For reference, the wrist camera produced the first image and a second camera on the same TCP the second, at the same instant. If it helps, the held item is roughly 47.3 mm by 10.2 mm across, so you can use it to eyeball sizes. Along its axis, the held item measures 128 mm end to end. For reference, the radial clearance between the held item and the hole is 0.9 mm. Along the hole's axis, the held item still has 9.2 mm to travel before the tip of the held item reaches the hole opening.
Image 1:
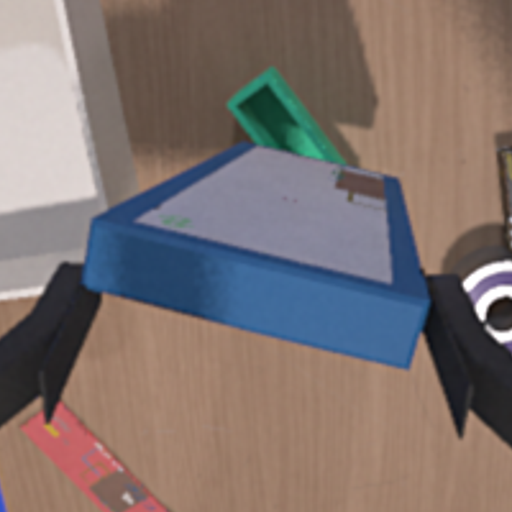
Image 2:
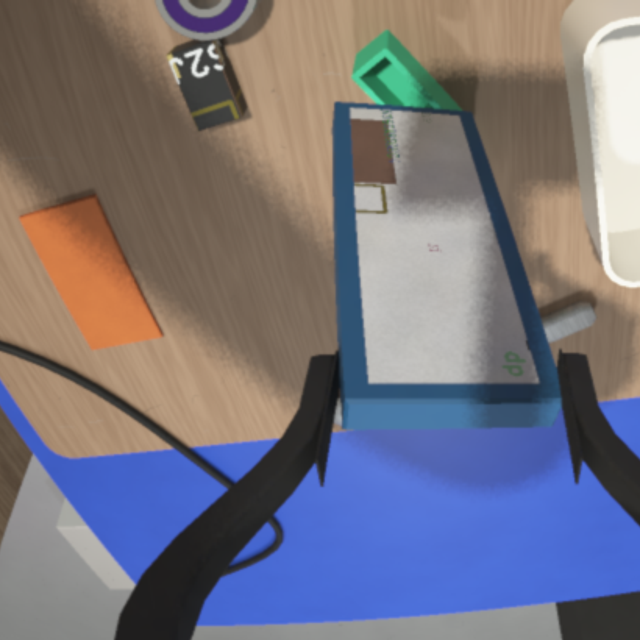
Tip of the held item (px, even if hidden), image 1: (317, 175)
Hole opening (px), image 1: (299, 158)
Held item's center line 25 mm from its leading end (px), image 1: (310, 187)
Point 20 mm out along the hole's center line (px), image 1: (298, 172)
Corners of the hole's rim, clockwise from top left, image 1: (235, 105), (267, 82), (361, 209), (330, 231)
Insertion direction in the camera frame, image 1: [0.10, -0.28, 0.95]
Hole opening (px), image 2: (417, 114)
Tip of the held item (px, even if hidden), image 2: (401, 117)
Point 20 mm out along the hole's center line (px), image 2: (418, 137)
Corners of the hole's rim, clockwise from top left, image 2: (359, 77), (385, 56), (472, 150), (447, 169)
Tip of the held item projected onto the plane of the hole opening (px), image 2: (401, 107)
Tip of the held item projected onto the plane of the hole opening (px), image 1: (317, 169)
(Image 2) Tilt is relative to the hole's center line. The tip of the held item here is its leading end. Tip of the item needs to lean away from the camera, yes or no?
Yes
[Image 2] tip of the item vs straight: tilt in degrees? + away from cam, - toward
-6°
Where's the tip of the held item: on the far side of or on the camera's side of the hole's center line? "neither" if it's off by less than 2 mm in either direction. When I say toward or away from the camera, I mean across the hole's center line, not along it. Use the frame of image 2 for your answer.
Camera's side
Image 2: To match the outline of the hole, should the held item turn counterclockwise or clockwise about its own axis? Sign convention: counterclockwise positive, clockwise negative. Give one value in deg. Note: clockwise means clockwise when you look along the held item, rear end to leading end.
-42
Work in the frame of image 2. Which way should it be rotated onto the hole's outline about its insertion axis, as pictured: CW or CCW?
CW
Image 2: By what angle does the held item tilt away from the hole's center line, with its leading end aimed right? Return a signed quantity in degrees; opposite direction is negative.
-4
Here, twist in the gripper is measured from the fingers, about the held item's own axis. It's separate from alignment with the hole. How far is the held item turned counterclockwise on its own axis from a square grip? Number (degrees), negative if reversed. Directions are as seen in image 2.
-10
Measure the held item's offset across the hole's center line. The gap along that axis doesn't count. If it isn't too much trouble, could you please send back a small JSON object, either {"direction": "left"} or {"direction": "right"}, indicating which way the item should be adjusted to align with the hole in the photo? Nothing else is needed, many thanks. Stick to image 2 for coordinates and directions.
{"direction": "right"}
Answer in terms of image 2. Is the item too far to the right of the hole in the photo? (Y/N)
N
